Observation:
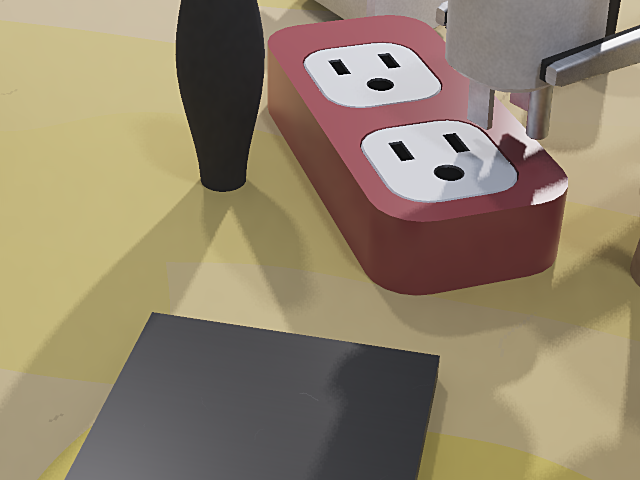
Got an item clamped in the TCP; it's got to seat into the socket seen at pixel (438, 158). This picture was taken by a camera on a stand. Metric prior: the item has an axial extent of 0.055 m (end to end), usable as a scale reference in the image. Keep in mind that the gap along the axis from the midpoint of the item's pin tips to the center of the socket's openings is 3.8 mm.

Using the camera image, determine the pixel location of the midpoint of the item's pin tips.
[517, 125]

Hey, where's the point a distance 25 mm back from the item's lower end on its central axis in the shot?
[526, 17]

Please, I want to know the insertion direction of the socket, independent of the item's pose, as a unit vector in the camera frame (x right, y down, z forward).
[-0.02, 0.82, 0.57]

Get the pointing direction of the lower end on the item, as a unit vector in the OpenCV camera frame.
[0.01, 0.83, 0.56]

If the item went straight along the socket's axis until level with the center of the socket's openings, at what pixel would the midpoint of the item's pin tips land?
[515, 140]

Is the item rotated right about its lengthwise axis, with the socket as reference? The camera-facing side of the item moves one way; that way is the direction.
Yes

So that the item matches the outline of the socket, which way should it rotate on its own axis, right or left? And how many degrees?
Left, 18 degrees

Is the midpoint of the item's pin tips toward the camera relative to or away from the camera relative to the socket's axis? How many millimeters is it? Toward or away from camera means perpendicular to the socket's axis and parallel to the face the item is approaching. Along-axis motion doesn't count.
Away, 11 mm

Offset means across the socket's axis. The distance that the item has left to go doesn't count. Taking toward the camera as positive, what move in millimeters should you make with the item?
11 mm

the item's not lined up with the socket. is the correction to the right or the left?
to the left

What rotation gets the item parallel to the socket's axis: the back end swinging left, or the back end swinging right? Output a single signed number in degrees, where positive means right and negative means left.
2
